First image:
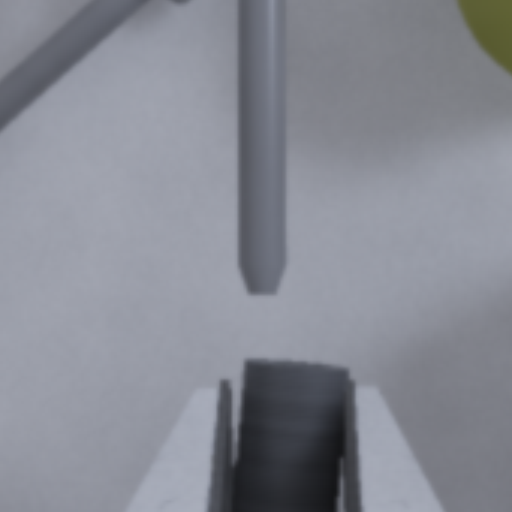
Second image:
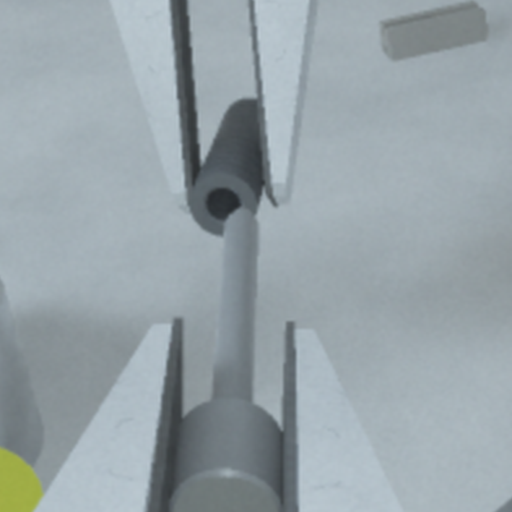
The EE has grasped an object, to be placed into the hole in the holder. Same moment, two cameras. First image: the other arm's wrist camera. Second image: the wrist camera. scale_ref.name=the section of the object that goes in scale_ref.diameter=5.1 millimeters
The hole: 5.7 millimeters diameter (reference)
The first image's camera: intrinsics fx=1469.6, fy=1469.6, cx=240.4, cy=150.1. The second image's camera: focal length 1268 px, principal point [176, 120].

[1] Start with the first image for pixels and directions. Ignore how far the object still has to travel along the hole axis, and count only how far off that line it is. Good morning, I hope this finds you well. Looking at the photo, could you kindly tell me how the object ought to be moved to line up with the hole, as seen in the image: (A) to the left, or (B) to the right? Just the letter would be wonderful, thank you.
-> B
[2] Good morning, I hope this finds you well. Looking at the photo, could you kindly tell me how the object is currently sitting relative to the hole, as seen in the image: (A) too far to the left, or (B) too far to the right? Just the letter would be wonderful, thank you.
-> A
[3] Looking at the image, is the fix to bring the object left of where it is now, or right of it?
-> The fix is to bring it right.
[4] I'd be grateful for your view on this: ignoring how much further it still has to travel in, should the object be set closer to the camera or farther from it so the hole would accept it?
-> farther
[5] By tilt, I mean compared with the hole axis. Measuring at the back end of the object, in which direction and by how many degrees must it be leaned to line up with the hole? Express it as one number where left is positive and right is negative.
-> -5°
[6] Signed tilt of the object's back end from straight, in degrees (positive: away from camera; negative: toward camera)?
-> +6°
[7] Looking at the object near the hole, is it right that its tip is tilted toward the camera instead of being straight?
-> Yes
